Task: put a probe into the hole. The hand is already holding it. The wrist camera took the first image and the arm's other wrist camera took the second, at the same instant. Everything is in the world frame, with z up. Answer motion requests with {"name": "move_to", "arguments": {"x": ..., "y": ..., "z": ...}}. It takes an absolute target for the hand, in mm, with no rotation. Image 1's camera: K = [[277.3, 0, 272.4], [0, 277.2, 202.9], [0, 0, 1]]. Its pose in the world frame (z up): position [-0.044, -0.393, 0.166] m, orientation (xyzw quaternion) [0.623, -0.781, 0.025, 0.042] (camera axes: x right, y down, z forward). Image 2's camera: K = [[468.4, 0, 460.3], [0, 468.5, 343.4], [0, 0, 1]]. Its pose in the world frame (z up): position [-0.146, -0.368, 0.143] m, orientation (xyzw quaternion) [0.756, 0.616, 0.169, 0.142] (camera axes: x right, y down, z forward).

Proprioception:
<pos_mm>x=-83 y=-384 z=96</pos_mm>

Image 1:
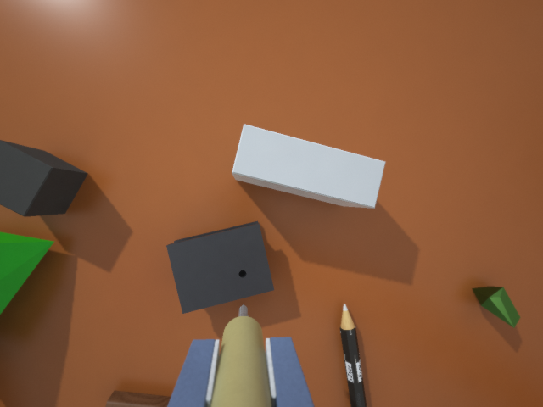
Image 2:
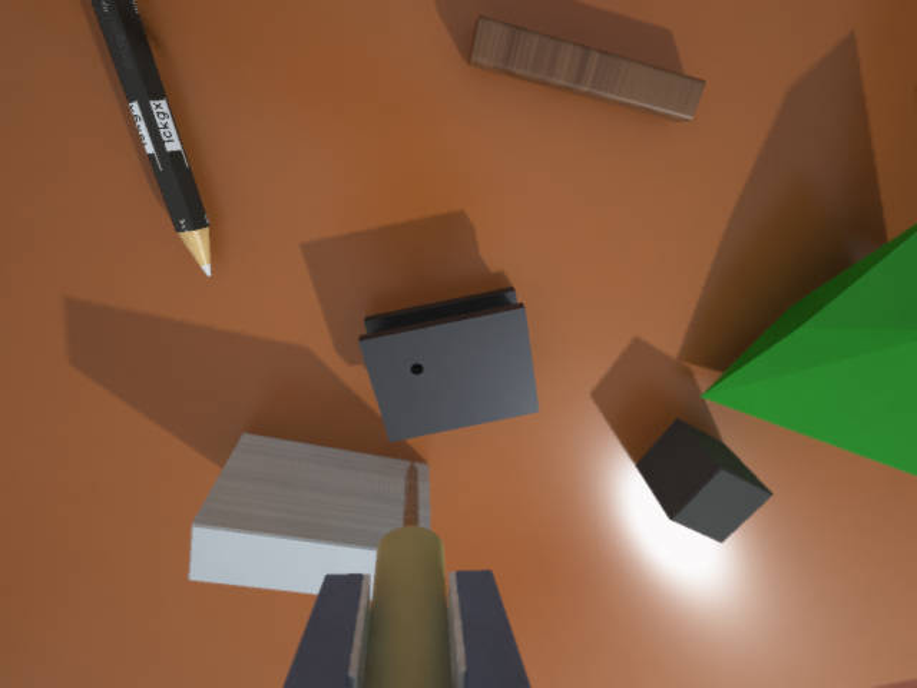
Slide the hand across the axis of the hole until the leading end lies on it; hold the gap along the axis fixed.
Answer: {"name": "move_to", "arguments": {"x": -83, "y": -383, "z": 96}}
